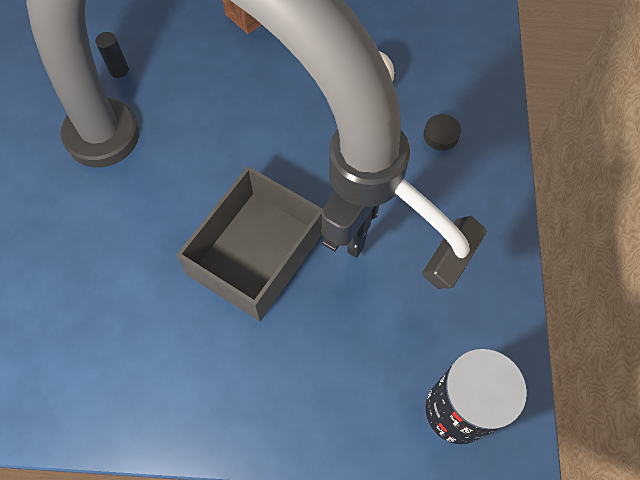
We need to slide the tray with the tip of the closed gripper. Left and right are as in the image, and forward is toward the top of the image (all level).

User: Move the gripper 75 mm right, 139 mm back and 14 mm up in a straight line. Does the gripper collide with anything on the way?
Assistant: Yes
